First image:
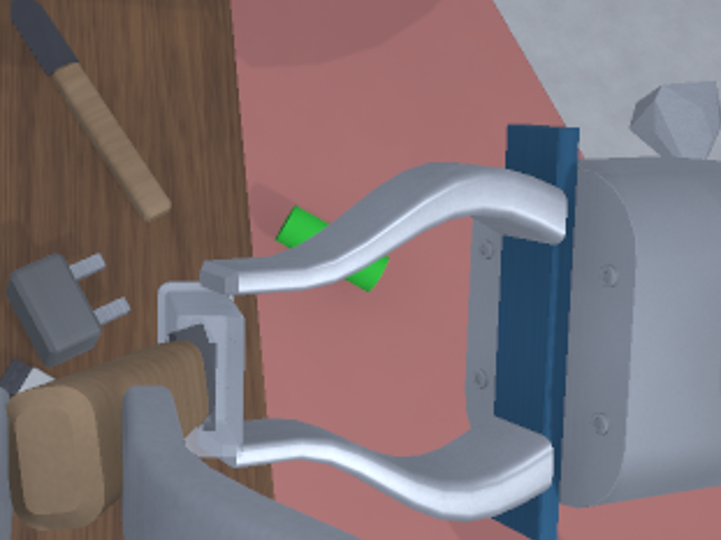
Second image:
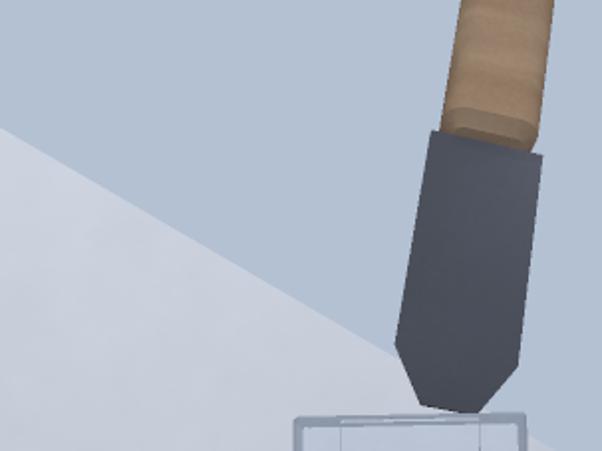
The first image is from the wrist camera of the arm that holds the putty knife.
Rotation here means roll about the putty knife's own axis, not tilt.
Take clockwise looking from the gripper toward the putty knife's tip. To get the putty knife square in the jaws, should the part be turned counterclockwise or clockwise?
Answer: clockwise
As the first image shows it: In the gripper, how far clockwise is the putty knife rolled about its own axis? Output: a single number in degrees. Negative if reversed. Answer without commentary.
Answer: -7
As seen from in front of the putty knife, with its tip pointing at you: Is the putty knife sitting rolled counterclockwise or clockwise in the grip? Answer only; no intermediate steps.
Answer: clockwise
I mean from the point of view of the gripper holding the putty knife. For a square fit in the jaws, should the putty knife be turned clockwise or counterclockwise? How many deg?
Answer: clockwise, 7 degrees
